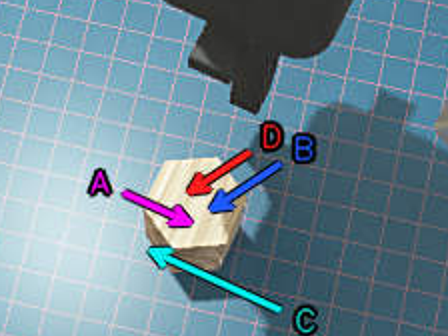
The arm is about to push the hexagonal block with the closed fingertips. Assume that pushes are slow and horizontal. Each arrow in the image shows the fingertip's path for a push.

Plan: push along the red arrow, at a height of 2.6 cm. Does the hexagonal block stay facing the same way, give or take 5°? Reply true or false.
false
